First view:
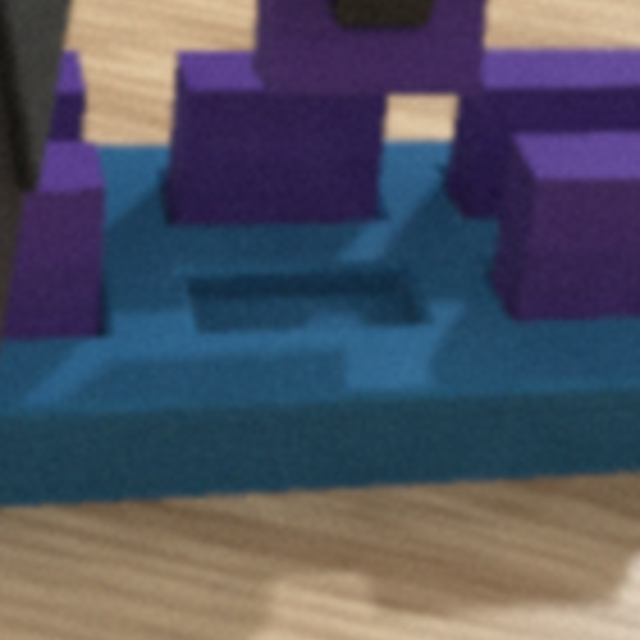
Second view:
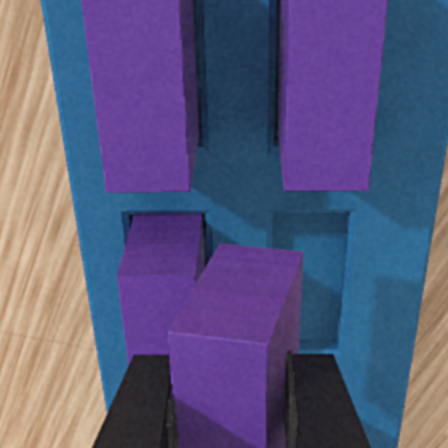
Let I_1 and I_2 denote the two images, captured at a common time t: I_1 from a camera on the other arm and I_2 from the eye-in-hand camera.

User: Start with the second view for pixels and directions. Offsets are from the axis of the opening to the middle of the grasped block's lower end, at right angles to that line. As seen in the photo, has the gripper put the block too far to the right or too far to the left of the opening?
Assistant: It has put it too far to the left.
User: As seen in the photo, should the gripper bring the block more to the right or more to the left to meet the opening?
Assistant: It should bring it more to the right.
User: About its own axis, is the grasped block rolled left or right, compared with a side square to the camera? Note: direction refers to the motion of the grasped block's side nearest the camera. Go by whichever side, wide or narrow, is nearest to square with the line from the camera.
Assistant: Left
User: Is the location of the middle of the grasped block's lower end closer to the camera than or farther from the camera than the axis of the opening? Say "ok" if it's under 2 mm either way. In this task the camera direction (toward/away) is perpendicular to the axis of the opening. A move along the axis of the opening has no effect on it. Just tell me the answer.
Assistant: Closer
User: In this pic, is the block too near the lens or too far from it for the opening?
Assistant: Too near
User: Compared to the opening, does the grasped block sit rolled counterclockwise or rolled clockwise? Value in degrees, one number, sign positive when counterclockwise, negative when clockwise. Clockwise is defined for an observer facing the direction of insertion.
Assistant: 0
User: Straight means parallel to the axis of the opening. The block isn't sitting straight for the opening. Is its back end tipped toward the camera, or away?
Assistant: Toward
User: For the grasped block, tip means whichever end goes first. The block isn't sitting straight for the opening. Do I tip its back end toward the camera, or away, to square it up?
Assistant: Away
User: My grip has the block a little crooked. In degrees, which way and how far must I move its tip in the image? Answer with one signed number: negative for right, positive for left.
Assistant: 13°
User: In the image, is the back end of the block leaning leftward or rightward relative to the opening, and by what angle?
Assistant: Leftward, 13°
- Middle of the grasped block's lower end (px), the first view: (364, 84)
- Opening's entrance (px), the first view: (303, 294)
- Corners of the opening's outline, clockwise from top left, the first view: (184, 269), (401, 263), (425, 320), (198, 328)
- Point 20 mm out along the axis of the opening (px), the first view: (316, 175)
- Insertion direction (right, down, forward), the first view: [-0.10, 0.93, 0.36]
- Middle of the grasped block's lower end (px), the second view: (260, 330)
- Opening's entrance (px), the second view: (308, 288)
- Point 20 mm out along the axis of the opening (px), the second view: (315, 341)
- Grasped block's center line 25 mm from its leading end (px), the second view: (224, 418)
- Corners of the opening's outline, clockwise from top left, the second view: (272, 215), (351, 215), (338, 352), (270, 353)
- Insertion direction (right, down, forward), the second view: [0.01, -0.61, 0.79]
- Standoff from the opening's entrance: 29.2 mm
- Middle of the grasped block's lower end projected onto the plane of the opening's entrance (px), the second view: (258, 252)
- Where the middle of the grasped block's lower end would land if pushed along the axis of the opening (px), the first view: (346, 254)
